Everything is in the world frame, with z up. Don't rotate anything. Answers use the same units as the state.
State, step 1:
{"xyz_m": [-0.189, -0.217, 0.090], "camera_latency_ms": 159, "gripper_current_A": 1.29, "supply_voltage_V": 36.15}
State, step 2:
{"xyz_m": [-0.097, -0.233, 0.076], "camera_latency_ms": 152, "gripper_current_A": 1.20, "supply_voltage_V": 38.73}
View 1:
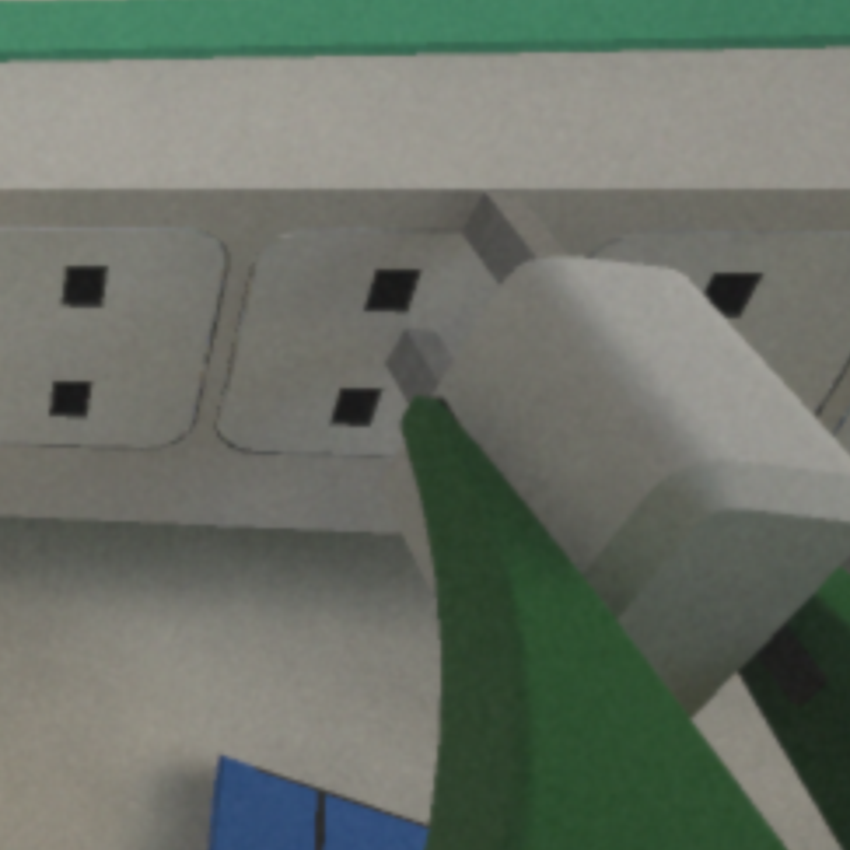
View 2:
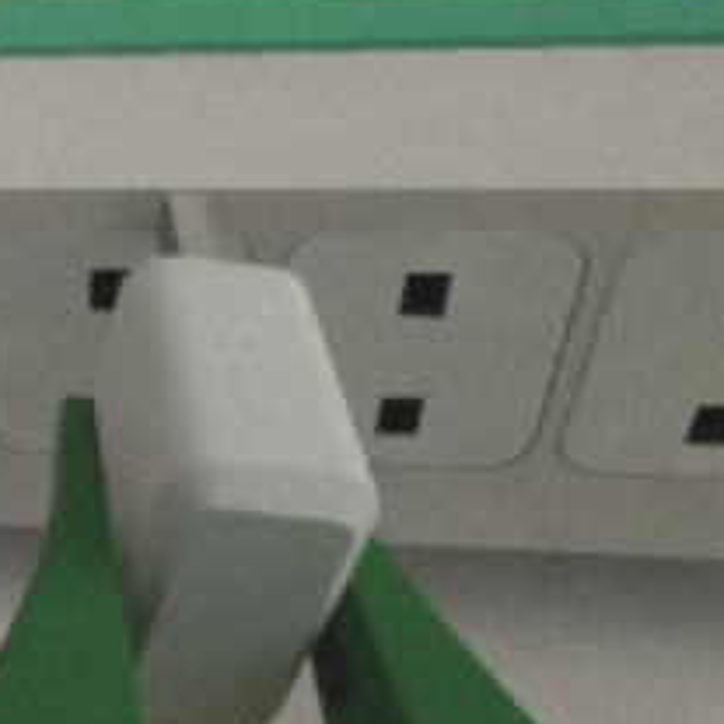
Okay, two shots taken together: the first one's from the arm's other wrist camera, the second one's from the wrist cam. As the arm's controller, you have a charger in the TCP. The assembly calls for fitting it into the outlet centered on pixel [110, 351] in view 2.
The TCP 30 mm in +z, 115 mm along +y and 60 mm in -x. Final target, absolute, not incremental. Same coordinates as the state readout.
[-0.157, -0.118, 0.106]
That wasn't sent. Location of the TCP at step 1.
[-0.189, -0.217, 0.090]
